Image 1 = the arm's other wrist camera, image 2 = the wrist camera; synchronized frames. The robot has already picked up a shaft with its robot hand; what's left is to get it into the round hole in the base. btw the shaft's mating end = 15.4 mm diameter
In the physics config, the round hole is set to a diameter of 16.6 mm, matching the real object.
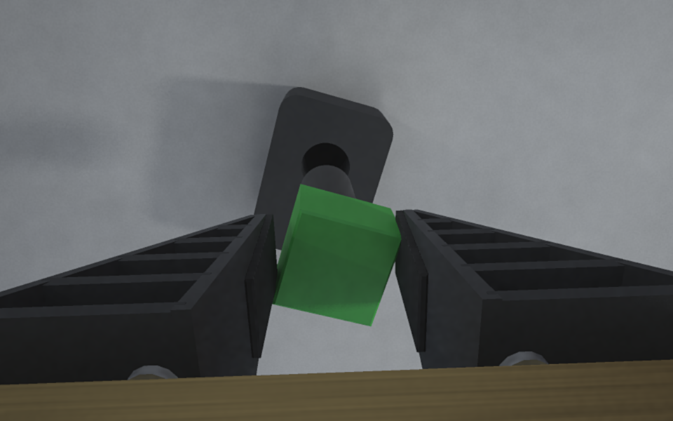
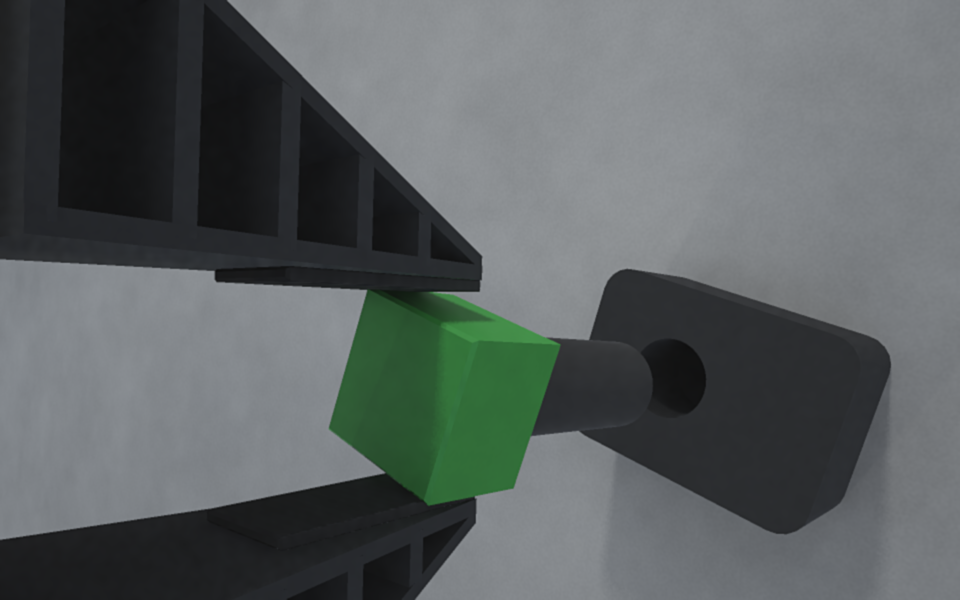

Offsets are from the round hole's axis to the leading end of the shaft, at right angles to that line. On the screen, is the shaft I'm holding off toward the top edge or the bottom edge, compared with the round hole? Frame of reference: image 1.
bottom

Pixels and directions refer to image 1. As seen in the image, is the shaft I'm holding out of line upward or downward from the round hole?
downward

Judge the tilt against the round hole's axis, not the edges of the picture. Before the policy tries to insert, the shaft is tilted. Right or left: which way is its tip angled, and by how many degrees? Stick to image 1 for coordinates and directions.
Left, 2 degrees
